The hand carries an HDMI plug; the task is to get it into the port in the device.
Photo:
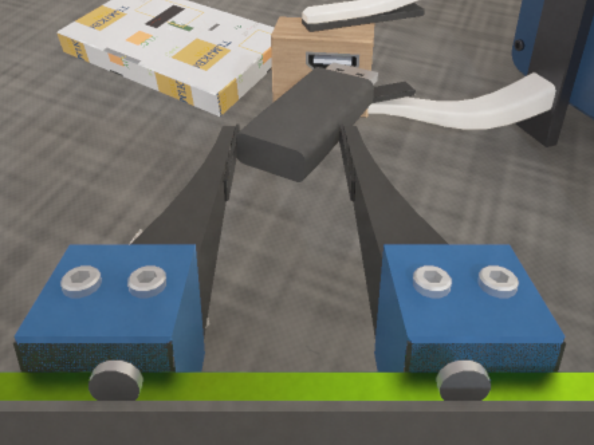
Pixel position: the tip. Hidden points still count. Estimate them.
[355, 73]
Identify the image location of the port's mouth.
[332, 62]
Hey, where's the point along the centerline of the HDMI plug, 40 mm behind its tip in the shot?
[289, 137]
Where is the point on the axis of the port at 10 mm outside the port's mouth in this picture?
[329, 77]
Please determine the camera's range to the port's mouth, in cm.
16.1 cm
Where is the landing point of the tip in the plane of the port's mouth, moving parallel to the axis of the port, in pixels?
[355, 67]
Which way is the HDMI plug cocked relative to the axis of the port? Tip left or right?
right
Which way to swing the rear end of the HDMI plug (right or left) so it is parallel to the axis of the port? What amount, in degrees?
right, 20°
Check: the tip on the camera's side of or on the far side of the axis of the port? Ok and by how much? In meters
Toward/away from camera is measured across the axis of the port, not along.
far side, 0.0003 m
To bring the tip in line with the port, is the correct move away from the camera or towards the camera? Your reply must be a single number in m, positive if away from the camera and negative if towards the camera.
-0.0003
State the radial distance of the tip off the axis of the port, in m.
0.0072 m
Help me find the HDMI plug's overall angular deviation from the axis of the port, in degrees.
20°
